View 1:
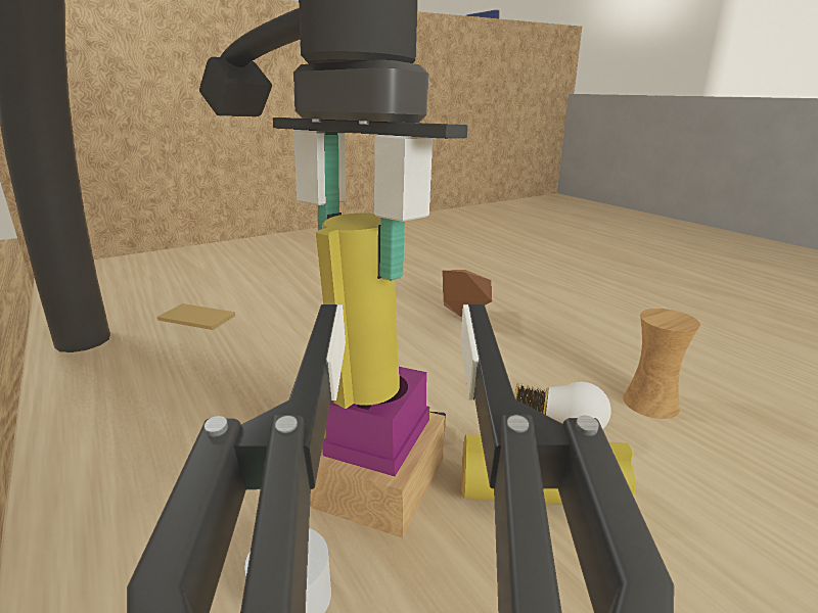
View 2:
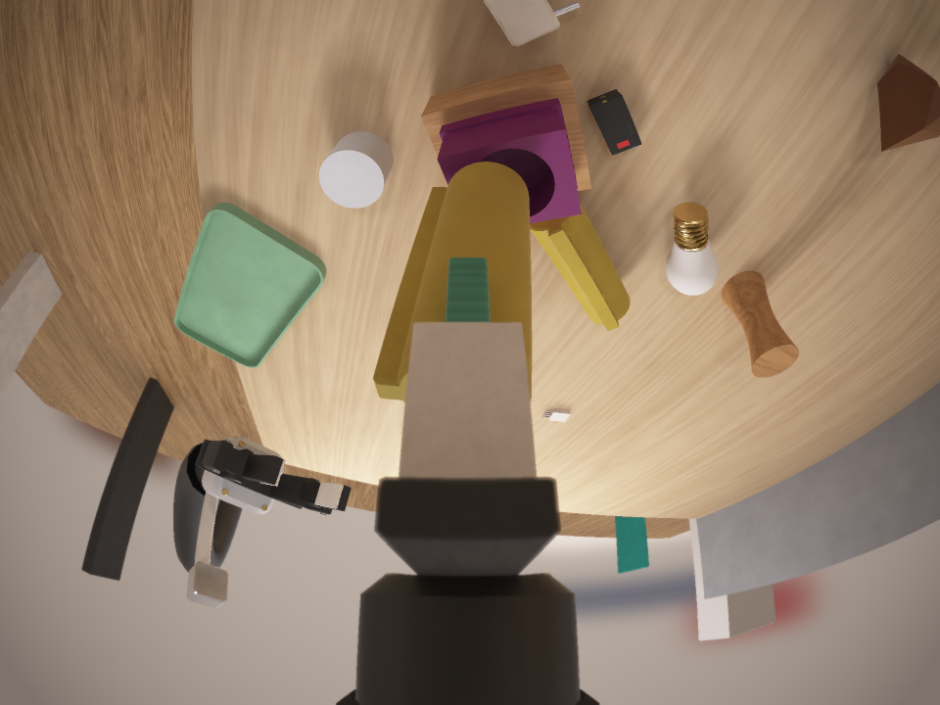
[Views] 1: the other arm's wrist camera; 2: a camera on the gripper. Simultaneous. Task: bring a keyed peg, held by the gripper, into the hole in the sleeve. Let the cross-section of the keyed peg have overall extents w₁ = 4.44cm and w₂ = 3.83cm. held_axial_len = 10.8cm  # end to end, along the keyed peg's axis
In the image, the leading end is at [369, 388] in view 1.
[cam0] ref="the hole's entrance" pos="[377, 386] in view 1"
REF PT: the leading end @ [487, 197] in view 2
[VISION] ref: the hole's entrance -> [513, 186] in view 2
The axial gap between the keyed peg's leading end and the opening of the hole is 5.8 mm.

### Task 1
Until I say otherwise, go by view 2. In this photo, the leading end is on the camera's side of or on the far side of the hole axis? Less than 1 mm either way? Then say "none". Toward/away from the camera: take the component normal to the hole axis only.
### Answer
far side
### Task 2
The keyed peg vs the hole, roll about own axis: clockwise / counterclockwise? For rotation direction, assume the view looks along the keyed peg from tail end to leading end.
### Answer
clockwise
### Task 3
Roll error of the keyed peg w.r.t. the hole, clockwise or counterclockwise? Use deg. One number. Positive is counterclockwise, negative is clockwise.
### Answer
-18
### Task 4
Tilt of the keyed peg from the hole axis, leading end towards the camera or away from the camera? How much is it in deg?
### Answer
away, 1 deg
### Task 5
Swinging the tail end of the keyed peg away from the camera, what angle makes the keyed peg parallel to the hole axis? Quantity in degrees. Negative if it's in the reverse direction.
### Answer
+1
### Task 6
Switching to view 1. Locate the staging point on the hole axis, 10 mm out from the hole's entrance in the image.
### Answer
[377, 373]
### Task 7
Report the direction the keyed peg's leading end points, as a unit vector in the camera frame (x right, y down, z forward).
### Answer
[0.03, 0.91, 0.41]
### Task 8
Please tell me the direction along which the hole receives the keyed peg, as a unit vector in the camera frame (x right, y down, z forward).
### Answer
[0.00, 0.92, 0.39]
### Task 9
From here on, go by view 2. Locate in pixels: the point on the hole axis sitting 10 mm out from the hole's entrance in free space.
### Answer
[513, 196]
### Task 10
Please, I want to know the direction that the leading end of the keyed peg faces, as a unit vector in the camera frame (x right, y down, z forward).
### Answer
[0.09, -0.79, 0.61]
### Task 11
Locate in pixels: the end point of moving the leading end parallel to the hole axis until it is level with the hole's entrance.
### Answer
[487, 191]
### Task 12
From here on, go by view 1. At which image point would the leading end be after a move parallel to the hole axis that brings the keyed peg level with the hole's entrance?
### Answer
[369, 396]
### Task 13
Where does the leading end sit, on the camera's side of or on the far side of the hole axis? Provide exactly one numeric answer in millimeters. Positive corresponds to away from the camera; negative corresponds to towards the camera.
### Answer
-10.8
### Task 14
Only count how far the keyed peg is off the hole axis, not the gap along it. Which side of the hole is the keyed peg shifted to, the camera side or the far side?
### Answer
The camera side, 10.8 mm.
